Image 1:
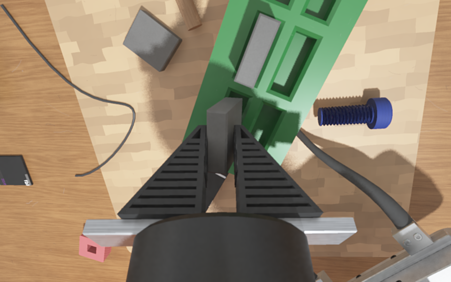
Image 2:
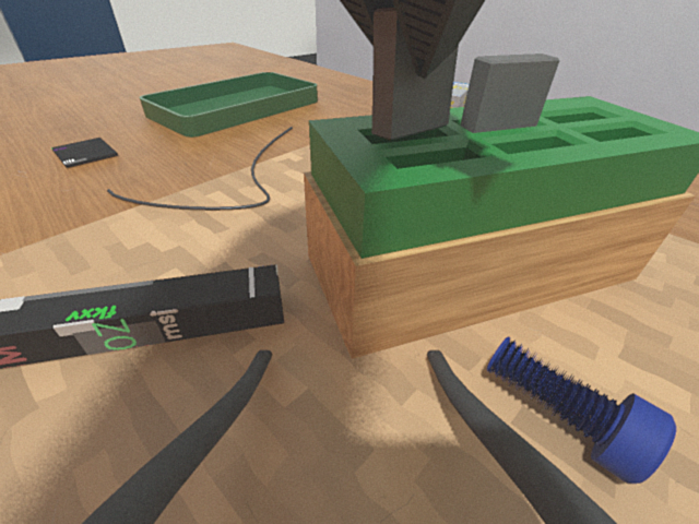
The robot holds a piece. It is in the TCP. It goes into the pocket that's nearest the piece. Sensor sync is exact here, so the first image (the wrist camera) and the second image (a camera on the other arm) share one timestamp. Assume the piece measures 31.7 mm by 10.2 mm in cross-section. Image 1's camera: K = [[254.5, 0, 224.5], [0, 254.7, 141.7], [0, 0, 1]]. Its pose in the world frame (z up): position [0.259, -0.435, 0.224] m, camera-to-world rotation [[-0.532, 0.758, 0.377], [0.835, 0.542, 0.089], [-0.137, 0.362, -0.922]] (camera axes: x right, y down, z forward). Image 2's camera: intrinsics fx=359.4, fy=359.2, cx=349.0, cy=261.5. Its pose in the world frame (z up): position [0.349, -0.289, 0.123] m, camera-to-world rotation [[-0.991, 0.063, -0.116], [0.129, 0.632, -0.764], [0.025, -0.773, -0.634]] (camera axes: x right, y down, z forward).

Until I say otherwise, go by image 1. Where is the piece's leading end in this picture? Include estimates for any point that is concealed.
(233, 123)
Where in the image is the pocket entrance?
(229, 120)
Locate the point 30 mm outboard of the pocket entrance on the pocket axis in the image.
(222, 136)
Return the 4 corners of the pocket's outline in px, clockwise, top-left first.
(230, 91), (249, 98), (228, 146), (211, 139)
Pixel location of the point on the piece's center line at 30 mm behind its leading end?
(220, 138)
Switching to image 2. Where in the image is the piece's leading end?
(411, 131)
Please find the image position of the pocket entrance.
(408, 132)
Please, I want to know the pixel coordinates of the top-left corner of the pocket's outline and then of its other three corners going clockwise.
(363, 130), (438, 123), (454, 133), (375, 141)
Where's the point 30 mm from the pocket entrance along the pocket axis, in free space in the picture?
(420, 43)
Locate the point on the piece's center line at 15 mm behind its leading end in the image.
(414, 88)
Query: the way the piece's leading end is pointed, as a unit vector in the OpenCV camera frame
[0.02, 0.83, 0.55]
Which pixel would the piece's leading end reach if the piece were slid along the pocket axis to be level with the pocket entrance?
(410, 134)
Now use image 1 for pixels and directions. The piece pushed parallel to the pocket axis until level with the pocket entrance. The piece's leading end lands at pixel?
(233, 122)
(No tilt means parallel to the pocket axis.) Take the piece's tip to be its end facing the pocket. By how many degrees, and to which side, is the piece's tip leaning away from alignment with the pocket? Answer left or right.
6 degrees, right
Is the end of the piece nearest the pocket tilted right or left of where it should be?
right
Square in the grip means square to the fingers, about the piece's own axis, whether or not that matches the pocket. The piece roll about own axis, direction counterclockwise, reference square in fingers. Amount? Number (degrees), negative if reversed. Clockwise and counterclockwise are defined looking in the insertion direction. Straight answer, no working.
-1
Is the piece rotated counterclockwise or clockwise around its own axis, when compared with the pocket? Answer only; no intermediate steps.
counterclockwise
